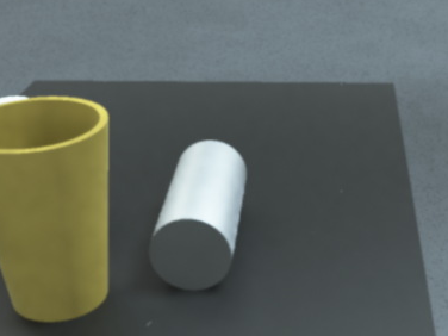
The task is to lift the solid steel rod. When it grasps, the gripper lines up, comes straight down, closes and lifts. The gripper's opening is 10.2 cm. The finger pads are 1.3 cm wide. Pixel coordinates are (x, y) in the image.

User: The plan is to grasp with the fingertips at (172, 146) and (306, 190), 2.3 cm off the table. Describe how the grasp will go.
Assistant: It slips out as the fingers close.
